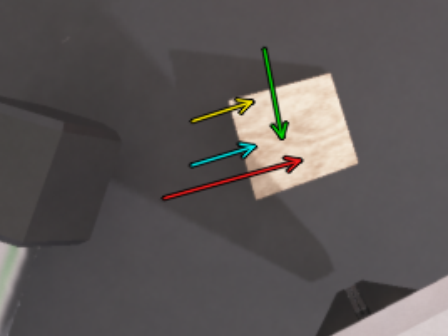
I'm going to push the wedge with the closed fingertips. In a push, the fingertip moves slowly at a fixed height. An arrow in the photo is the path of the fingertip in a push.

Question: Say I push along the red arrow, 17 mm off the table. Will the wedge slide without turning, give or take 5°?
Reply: No.
